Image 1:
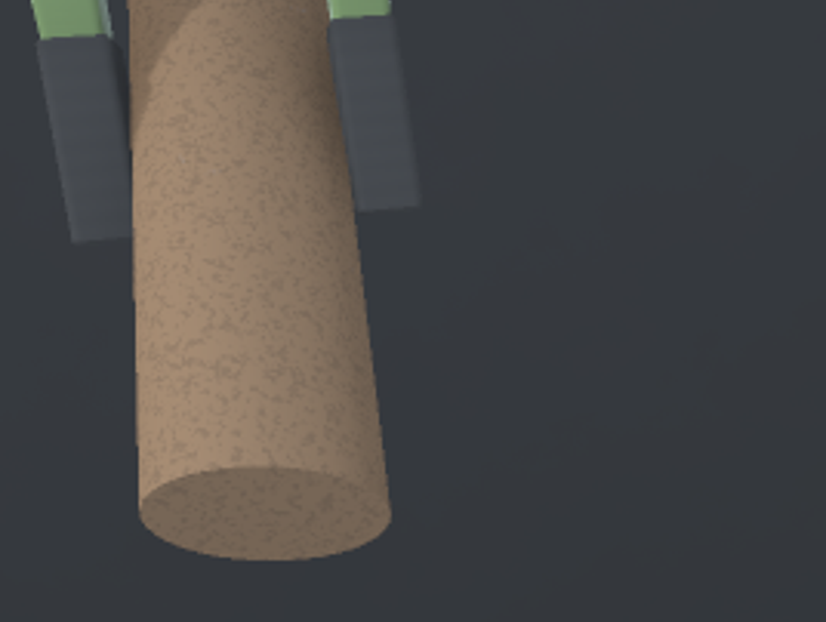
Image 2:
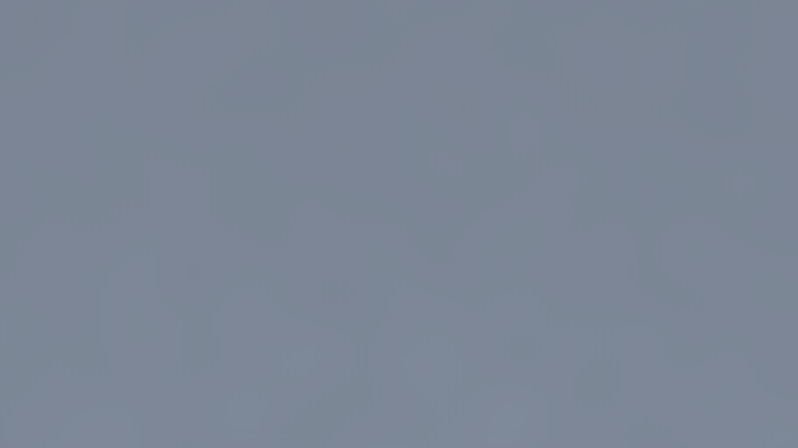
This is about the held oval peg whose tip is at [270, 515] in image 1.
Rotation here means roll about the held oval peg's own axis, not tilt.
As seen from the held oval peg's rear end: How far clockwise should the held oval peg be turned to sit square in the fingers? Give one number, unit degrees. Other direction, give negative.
27

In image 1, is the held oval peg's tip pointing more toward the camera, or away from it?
Toward

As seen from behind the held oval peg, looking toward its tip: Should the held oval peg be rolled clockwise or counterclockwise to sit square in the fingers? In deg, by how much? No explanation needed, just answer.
27° clockwise

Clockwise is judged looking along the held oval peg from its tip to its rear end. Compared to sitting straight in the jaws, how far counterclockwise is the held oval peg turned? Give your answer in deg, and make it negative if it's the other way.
-27
